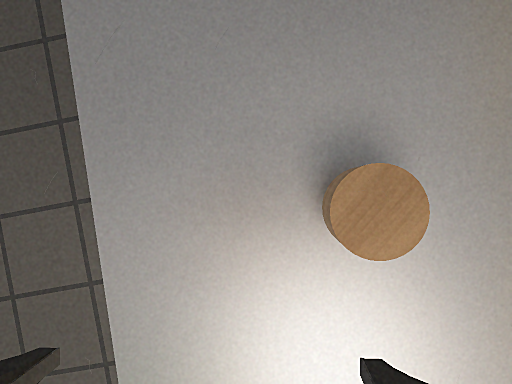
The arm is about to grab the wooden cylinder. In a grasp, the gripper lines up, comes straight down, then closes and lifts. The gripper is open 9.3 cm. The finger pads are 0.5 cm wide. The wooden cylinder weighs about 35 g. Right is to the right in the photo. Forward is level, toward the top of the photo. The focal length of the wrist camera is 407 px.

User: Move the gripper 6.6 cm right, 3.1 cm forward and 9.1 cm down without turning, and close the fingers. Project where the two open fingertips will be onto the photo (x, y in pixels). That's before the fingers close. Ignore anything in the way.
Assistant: (274, 227) and (454, 230)

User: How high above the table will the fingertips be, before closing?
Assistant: 1.4 cm

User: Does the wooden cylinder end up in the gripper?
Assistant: Yes.
